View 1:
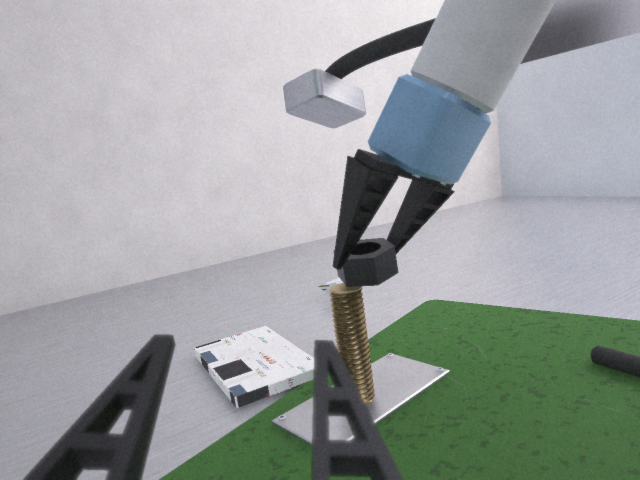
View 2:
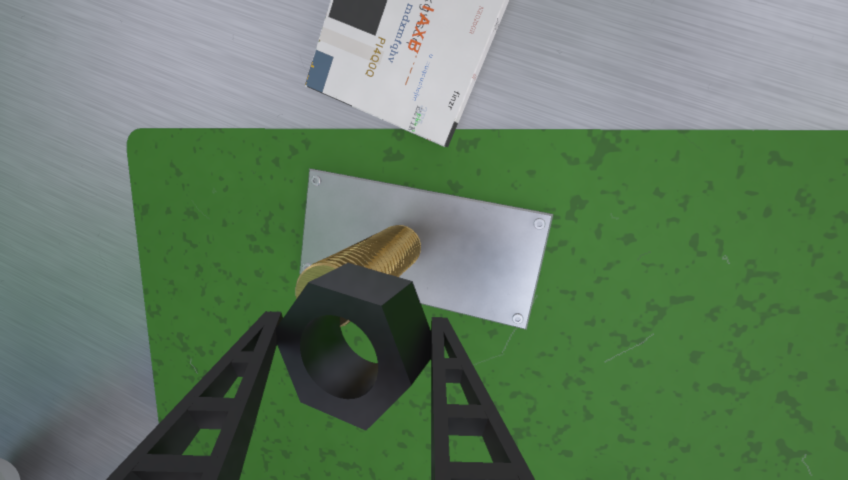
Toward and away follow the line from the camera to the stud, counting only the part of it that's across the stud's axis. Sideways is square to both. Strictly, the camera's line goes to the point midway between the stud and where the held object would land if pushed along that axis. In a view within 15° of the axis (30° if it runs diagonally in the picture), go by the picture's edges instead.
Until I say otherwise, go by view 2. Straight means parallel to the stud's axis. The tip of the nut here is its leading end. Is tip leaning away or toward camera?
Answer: toward
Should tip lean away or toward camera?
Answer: away
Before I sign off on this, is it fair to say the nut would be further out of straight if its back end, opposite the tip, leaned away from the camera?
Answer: Yes
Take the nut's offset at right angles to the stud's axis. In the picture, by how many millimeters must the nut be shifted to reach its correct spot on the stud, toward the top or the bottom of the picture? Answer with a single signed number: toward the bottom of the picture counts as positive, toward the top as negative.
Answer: -17.7 mm
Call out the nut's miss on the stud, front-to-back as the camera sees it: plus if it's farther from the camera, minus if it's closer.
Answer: -8.7 mm
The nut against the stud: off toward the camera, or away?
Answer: toward the camera
